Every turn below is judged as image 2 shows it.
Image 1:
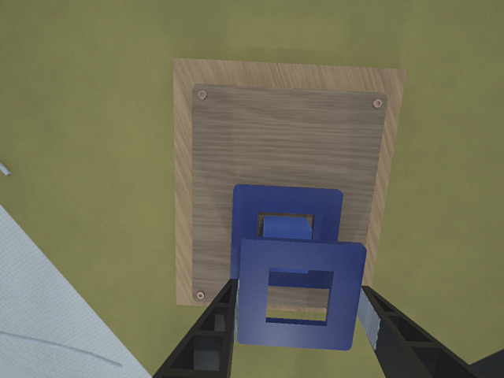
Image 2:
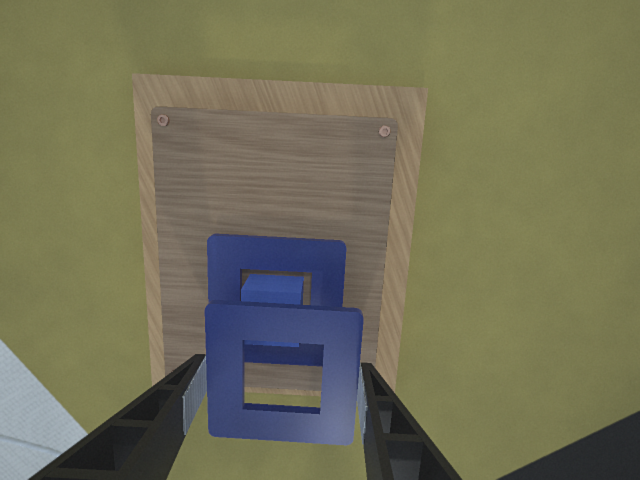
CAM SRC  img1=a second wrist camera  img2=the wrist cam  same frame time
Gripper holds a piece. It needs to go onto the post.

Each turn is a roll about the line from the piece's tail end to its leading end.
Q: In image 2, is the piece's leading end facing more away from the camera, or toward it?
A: Away
